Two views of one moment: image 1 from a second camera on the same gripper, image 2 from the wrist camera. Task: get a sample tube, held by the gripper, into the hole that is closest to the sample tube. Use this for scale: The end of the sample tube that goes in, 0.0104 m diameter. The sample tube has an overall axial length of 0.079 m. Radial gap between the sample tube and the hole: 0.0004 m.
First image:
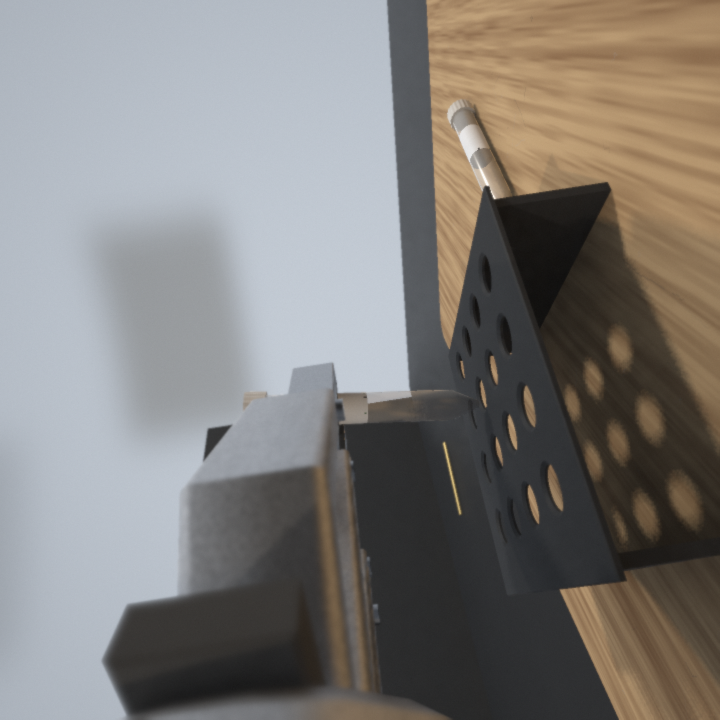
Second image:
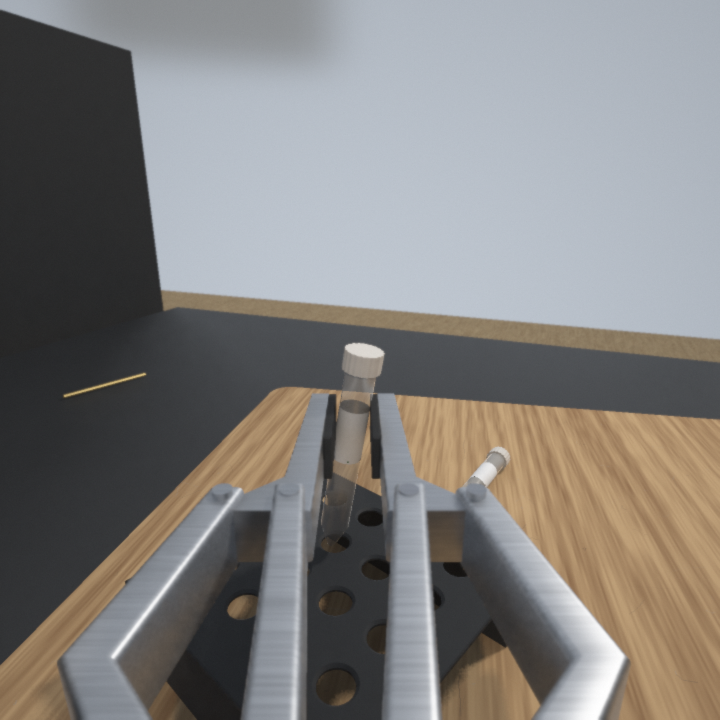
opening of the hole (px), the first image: [480, 394]
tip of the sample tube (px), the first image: [478, 403]
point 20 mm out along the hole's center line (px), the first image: [424, 403]
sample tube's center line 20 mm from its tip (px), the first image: [421, 405]
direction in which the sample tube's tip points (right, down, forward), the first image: [0.99, -0.02, 0.11]
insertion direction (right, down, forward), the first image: [0.99, -0.15, 0.01]
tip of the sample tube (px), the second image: [331, 543]
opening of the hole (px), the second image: [335, 541]
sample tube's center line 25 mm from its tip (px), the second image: [340, 488]
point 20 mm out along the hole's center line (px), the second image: [334, 496]
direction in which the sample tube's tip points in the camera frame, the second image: [-0.16, 0.92, 0.36]
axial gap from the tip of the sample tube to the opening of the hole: 2.2 mm
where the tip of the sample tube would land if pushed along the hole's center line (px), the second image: [331, 548]
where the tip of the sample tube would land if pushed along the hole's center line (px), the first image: [484, 403]
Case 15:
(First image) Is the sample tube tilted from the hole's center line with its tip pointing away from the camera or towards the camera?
away
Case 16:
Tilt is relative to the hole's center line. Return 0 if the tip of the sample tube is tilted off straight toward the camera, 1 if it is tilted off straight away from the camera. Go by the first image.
1
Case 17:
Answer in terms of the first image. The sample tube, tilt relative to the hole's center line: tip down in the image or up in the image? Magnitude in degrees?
7° down
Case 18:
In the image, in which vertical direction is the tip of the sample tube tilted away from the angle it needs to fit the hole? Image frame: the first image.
Down
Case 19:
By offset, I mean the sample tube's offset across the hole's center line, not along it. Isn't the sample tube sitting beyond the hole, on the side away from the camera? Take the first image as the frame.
No
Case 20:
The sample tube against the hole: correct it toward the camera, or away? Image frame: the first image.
away
